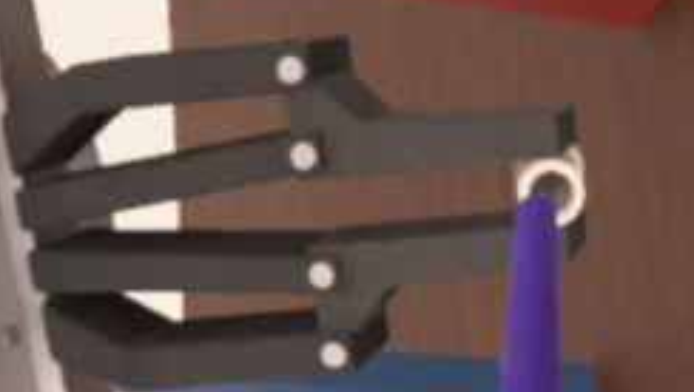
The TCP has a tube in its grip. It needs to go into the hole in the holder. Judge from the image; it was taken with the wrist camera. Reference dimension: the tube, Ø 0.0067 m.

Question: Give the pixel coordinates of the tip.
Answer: (536, 214)

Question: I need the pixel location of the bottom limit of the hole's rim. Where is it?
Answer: (551, 216)

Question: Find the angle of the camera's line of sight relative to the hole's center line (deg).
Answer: 8.2

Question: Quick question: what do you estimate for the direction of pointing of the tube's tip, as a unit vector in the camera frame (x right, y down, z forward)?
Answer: [0.03, -0.41, 0.91]

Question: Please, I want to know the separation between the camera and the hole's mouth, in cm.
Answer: 30.1 cm

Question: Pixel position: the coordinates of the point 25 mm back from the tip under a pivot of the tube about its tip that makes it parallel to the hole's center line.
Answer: (540, 240)

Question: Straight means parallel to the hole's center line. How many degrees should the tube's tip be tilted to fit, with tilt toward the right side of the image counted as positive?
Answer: -1.8°

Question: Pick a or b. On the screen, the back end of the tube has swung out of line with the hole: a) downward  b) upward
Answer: a

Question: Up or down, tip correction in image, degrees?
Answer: Down 3.9°
